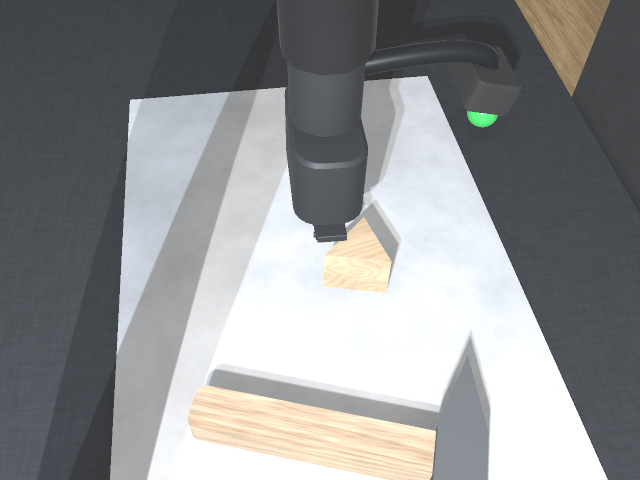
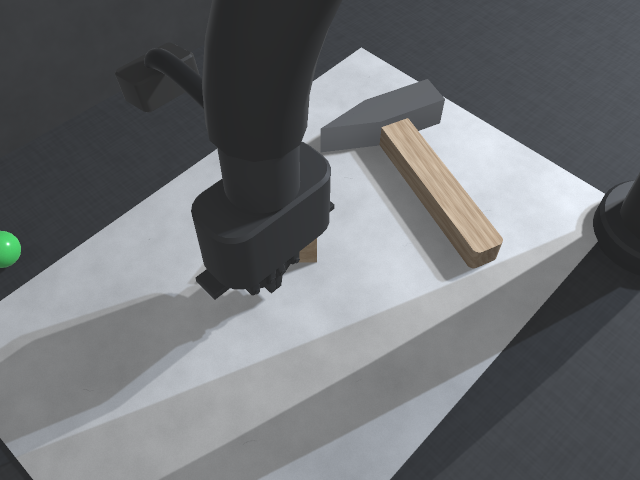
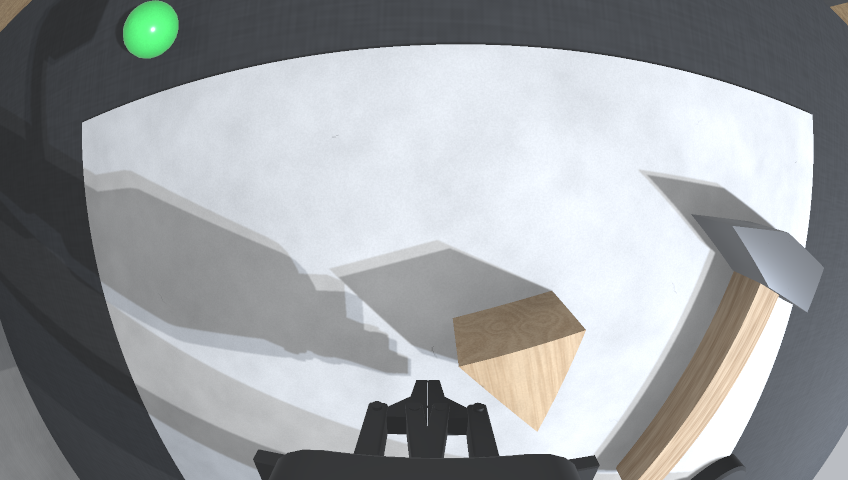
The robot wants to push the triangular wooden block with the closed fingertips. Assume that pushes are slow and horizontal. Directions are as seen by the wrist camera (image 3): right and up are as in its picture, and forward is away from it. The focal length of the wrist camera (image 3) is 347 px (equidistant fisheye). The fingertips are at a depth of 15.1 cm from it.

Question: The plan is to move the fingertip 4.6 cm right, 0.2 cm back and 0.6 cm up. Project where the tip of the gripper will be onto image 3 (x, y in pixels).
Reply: [527, 375]

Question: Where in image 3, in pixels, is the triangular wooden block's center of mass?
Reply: [518, 353]

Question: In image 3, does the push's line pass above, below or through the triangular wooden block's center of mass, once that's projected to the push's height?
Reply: Below it

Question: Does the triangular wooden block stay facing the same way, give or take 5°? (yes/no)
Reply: no

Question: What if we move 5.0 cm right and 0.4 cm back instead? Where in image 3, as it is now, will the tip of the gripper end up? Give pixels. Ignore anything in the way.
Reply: [534, 387]

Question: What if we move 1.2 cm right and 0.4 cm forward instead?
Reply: [453, 384]
